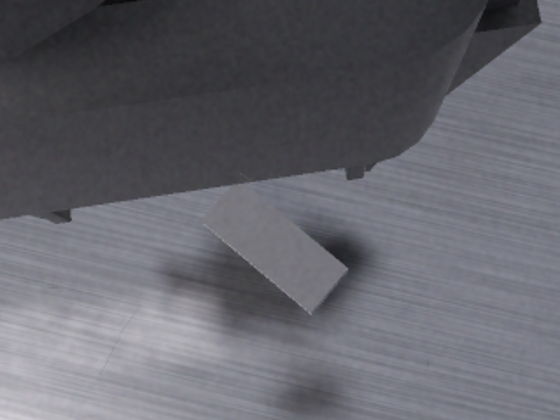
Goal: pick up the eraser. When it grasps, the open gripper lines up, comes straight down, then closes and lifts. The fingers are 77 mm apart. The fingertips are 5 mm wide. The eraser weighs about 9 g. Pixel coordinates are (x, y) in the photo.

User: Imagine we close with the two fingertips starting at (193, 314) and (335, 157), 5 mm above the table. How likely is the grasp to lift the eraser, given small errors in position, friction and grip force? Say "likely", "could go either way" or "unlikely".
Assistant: likely
